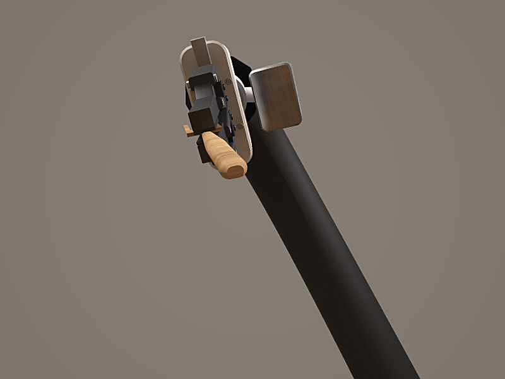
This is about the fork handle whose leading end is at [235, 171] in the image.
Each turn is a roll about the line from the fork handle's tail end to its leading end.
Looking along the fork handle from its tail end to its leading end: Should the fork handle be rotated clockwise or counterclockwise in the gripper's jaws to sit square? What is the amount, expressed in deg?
5 degrees clockwise
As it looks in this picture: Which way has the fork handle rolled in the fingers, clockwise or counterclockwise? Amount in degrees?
5 degrees clockwise
